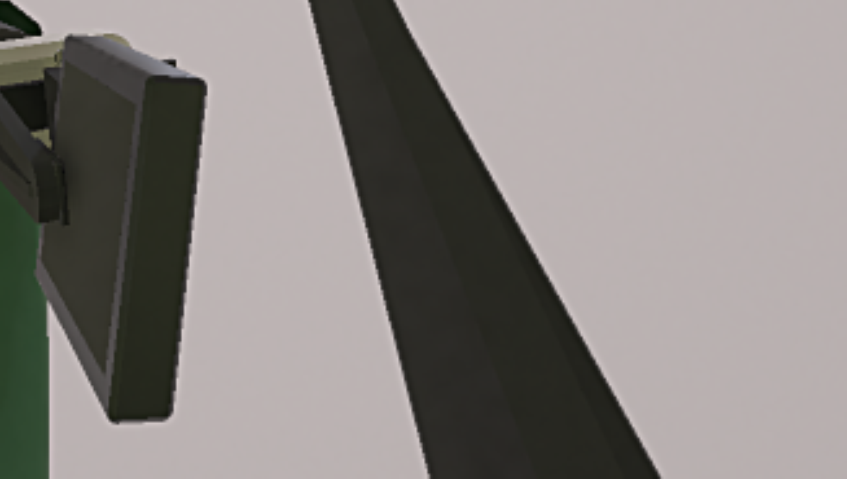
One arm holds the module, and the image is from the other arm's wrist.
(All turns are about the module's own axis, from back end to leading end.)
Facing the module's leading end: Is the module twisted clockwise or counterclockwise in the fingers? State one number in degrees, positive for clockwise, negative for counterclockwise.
13
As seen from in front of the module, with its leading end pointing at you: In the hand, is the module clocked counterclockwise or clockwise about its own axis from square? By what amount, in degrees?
clockwise, 13 deg
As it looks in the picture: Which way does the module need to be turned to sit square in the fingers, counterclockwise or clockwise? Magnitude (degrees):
counterclockwise, 13 deg
